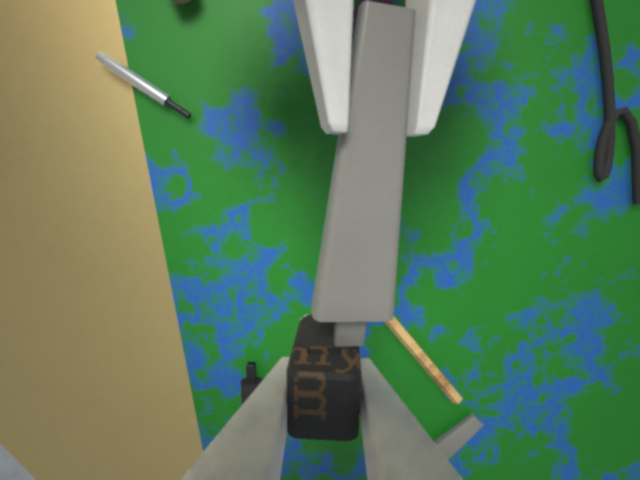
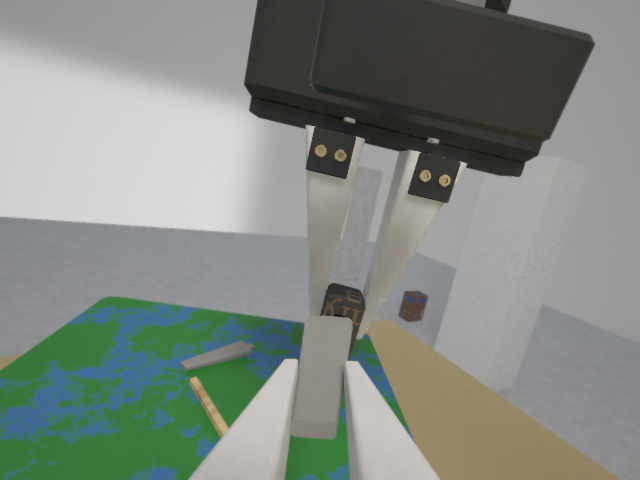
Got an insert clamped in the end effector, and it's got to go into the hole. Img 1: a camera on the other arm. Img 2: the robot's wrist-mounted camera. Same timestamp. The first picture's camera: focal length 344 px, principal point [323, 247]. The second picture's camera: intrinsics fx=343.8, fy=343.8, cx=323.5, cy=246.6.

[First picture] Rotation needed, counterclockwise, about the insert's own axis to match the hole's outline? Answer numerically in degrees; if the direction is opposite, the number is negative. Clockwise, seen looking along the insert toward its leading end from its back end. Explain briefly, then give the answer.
Across its leading end, its midline runs from [333, 343] to [362, 343]
Matched to the hole, that would run from [333, 342] to [363, 345]
So it's rolled about 13° counterclockwise
So: -13

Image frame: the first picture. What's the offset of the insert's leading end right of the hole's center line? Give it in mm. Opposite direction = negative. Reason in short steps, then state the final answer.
Leading end at [348, 343], hole at [324, 350]
Gap along the axis ≈ 2.1 mm
Pushed straight in, it lands at [348, 351]
Its miss has a component of 23.7 px right
Scale that way ≈ 3.94 px/mm
Offset = 23.7 / 3.94 = 6.0 mm
So: 6.0

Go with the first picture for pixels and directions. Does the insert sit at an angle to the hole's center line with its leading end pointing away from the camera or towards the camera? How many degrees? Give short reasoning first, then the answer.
Leading end at [348, 343]
50 mm back along its center line: [372, 136]
If it were straight, that would be at [355, 135]
The difference has a component of 0.9 px towards the camera
At about 0.46 px/mm, that's 0.9 / 0.46 = 2.0 mm
Its back end leans asin(2.0 / 50) = 2° that way, so its leading end points away from the camera
So: 2° away

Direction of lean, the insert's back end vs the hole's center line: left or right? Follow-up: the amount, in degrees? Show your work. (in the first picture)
Leading end at [348, 343]
50 mm back along its center line: [372, 136]
If it were straight, that would be at [355, 135]
The difference has a component of 16.6 px right
At about 4.68 px/mm, that's 16.6 / 4.68 = 3.5 mm
Its back end leans asin(3.5 / 50) = 4° that way, so its leading end points left
So: 4° right
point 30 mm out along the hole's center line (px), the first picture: [326, 234]
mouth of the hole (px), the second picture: [342, 319]
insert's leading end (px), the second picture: [329, 318]
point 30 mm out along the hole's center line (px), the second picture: [346, 353]
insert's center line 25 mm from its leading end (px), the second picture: [326, 342]
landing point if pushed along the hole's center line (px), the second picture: [329, 316]

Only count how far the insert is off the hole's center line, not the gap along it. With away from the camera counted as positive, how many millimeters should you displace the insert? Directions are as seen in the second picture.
1.8 mm
